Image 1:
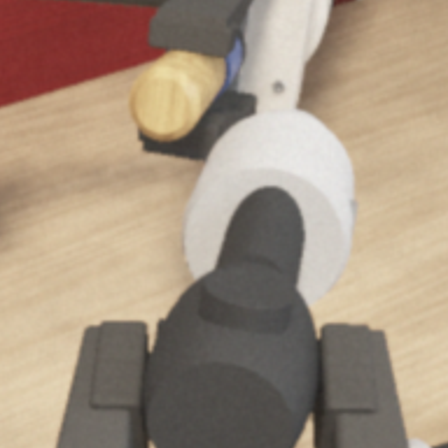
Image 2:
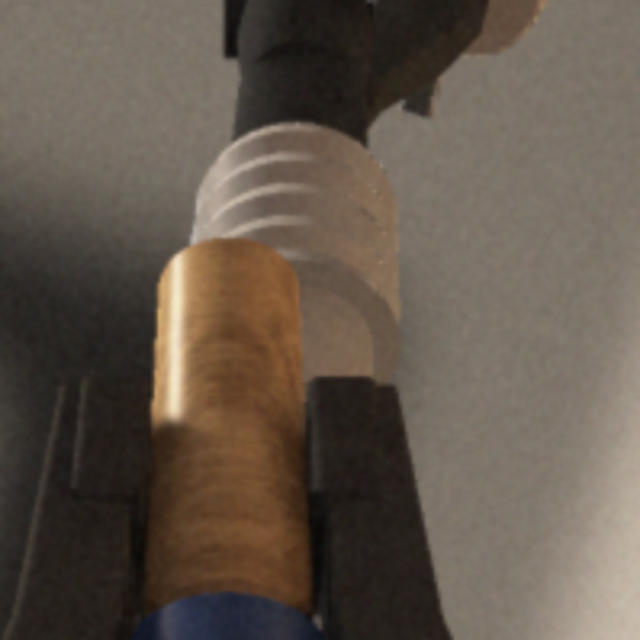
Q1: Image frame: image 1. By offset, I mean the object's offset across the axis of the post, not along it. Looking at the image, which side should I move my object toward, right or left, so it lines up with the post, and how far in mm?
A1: Left, 28.0 mm

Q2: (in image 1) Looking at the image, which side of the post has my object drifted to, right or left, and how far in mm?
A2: Right, 28.0 mm

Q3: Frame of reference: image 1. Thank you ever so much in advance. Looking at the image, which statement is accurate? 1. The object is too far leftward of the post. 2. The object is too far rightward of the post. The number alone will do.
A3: 2

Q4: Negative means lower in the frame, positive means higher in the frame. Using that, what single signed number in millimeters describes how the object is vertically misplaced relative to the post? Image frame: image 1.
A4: -11.2 mm

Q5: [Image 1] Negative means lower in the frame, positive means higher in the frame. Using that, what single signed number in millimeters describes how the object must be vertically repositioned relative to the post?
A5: +11.2 mm

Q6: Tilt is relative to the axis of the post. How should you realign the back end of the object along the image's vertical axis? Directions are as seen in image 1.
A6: Tilt it up
